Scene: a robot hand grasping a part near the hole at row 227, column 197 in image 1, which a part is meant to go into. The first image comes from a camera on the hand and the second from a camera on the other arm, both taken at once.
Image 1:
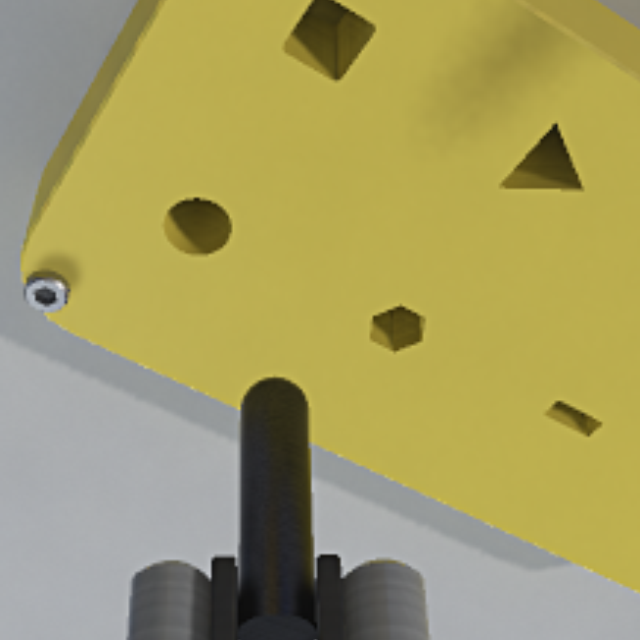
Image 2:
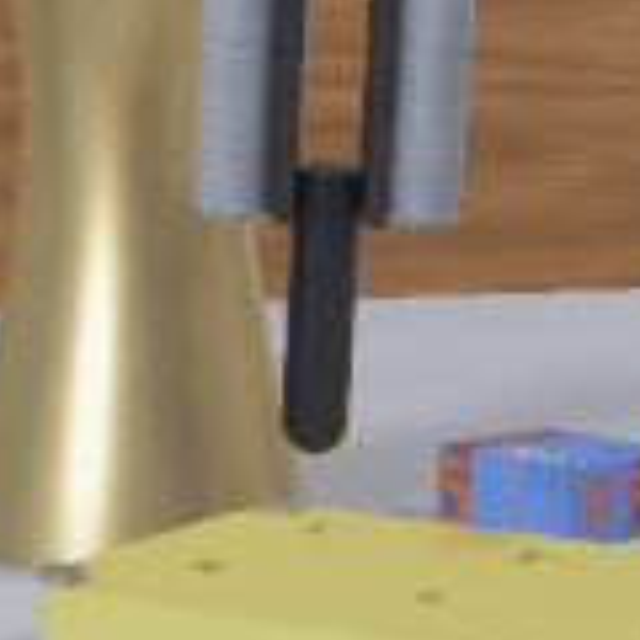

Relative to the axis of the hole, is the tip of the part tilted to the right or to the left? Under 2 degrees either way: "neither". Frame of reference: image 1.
neither
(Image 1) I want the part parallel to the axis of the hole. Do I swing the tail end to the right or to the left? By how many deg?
2 degrees left
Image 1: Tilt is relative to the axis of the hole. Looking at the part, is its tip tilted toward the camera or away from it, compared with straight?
toward
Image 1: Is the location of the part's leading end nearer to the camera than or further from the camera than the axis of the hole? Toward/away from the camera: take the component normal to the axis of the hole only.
further
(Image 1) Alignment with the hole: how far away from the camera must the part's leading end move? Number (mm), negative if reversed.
-10.4
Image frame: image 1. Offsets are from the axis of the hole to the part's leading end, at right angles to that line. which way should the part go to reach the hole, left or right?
left
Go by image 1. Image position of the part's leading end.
(274, 385)
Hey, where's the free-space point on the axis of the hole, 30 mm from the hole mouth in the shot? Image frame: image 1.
(181, 398)
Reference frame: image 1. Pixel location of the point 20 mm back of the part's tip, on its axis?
(275, 525)
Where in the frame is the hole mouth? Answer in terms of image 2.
(225, 566)
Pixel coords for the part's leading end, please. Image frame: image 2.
(313, 453)
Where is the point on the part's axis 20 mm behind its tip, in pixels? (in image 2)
(322, 284)
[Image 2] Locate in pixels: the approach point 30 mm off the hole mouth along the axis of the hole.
(230, 320)
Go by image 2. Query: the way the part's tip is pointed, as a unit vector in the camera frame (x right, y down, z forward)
[-0.06, 0.93, 0.36]
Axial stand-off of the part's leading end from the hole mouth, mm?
16.0 mm
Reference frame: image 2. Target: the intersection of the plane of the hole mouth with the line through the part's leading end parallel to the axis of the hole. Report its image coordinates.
(309, 587)
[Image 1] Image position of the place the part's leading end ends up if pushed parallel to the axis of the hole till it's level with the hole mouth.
(275, 299)
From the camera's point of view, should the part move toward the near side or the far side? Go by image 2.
Toward the far side.
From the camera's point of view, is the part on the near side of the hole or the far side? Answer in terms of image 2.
The near side.
